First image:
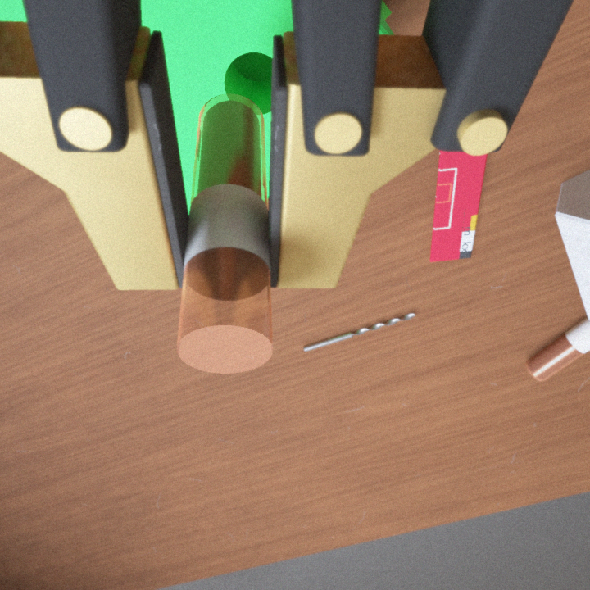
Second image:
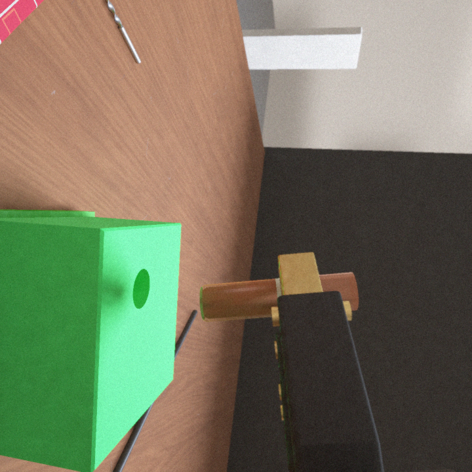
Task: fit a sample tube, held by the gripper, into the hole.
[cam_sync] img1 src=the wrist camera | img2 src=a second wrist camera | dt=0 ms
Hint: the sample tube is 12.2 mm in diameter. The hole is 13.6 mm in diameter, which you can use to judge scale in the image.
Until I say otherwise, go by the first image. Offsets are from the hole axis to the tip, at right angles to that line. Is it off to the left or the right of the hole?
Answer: left
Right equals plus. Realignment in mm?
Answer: 3.9 mm
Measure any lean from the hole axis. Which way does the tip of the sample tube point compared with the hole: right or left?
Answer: Left
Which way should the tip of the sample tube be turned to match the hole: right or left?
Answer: Right
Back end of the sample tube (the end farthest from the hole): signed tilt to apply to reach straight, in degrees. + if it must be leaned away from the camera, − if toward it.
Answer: -11°
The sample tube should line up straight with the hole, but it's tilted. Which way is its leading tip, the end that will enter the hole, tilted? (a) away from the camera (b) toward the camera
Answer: b
